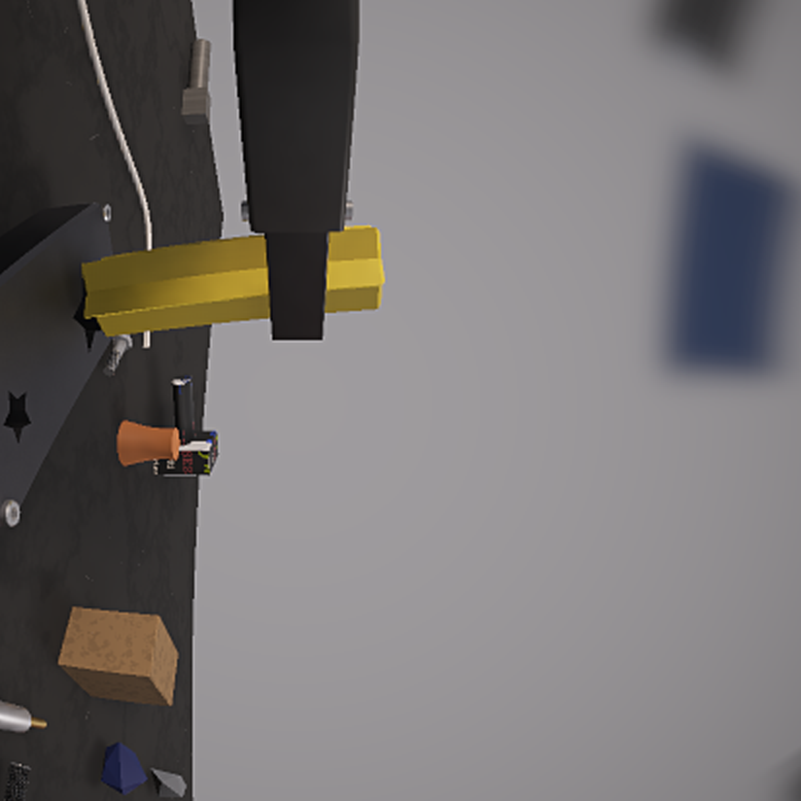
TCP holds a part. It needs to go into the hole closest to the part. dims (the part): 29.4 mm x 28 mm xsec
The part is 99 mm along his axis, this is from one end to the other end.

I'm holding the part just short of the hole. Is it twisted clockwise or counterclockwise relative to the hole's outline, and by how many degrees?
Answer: Counterclockwise, 22 degrees.
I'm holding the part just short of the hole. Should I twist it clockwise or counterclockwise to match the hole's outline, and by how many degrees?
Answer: Clockwise, 22 degrees.
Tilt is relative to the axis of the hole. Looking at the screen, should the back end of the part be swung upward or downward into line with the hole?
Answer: downward
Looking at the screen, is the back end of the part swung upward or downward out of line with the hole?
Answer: upward
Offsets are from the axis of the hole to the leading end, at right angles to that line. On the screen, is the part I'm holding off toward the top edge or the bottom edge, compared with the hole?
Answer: top
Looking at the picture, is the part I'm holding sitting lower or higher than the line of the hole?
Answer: higher
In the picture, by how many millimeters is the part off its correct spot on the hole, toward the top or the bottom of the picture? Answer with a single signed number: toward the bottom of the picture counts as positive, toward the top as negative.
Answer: -5 mm
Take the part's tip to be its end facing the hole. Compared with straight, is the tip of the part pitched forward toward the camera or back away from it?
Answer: The tip is pitched back away from the camera.
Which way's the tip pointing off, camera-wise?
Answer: Away from the camera.
